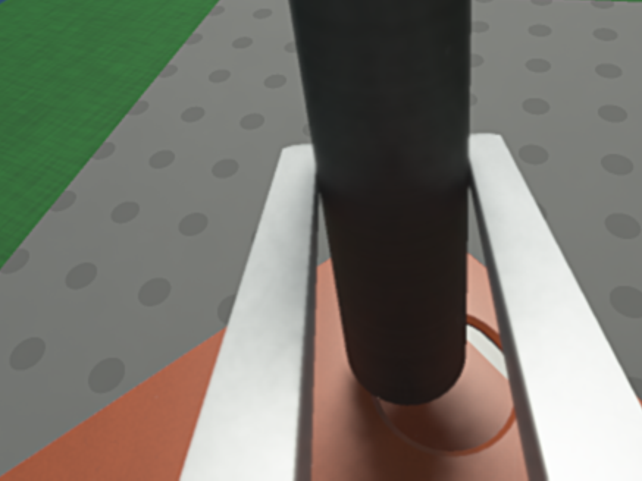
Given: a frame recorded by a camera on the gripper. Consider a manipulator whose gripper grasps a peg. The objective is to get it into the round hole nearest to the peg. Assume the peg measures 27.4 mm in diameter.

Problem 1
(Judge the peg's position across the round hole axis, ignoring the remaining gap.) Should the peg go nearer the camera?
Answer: Yes
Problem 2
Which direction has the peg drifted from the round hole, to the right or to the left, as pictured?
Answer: It has drifted to the left.
